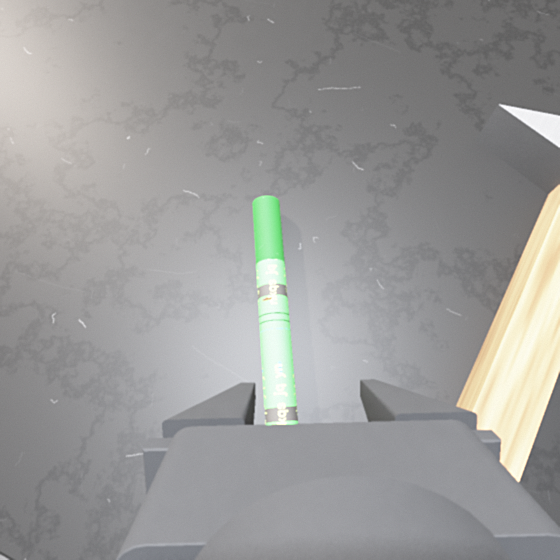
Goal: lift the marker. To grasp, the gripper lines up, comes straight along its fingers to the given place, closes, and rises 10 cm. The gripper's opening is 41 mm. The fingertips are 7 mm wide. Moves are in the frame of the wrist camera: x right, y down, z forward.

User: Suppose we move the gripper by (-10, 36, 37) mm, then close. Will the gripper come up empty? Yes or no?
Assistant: No

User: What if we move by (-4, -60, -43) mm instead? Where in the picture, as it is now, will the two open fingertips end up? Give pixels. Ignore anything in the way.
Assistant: (231, 222) and (373, 219)

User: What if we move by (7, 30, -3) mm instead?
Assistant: (271, 469) and (378, 466)
